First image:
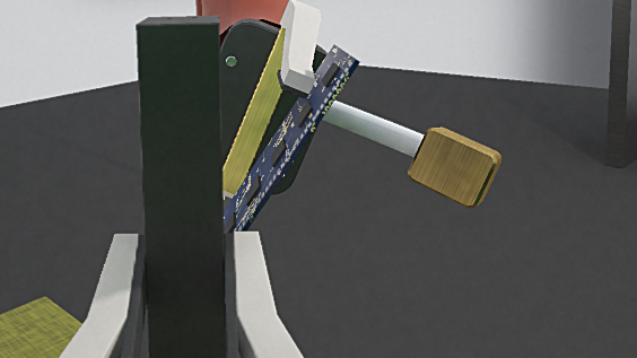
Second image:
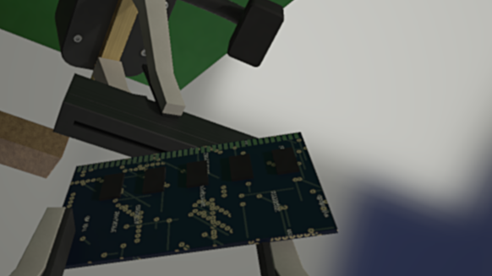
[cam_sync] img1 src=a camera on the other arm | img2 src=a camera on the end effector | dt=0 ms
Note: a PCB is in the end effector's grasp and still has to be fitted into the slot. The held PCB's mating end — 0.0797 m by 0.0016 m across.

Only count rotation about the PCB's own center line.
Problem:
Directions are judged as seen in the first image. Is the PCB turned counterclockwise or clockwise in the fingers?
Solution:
clockwise
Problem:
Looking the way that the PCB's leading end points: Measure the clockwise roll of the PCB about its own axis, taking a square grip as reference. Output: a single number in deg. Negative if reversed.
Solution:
-10
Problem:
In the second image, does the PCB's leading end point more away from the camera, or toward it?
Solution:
away
